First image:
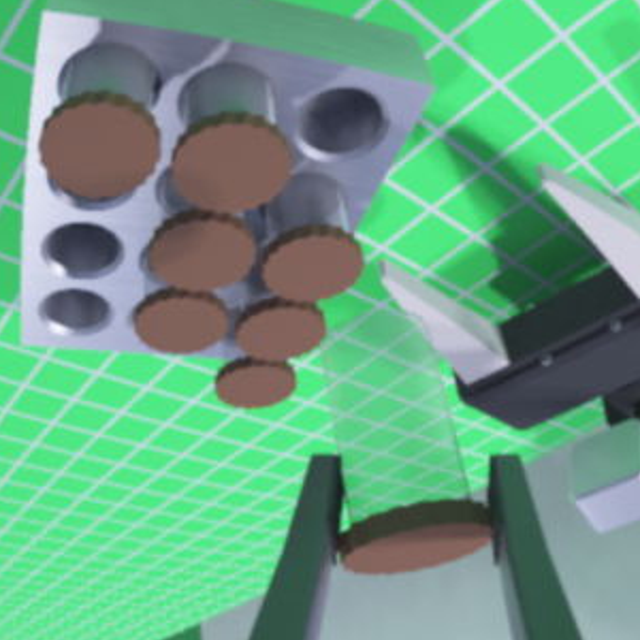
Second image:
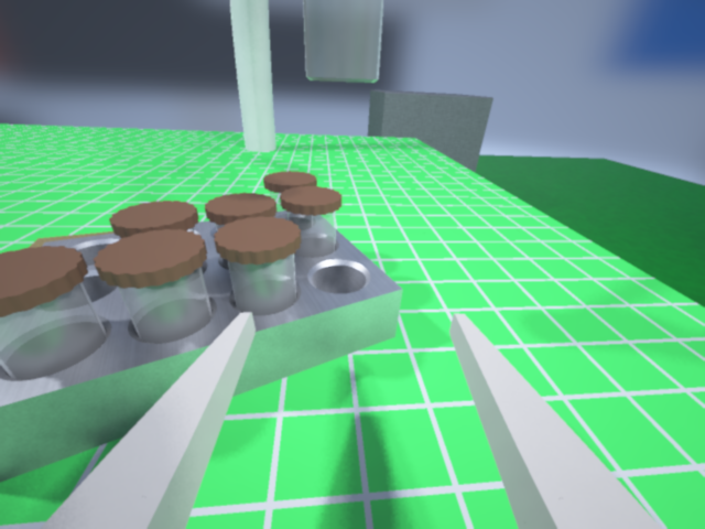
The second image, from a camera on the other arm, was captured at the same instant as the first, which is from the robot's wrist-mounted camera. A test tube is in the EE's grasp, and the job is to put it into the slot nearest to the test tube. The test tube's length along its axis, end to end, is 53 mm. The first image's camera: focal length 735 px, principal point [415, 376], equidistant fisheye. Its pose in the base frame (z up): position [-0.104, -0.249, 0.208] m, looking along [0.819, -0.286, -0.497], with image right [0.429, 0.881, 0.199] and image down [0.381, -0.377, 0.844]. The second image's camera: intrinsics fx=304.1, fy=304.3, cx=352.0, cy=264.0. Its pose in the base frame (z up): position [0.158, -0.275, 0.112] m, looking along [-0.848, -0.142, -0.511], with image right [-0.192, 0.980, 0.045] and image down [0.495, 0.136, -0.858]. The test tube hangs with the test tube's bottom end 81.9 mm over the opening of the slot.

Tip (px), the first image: [374, 338]
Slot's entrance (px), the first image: [341, 125]
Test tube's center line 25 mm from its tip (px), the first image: [394, 432]
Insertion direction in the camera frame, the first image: [-0.20, -0.84, 0.50]
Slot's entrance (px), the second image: [339, 275]
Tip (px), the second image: [342, 81]
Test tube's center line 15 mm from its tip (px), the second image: [343, 29]
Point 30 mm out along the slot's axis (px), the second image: [340, 218]
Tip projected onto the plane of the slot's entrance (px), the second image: [337, 270]
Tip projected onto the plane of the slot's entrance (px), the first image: [330, 120]
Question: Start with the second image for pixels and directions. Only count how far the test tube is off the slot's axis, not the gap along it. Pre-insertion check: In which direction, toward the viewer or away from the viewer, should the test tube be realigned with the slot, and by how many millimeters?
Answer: Toward the viewer, 4.2 mm
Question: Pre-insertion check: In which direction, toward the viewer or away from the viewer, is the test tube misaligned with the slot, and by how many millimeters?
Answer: Away from the viewer, 4.2 mm
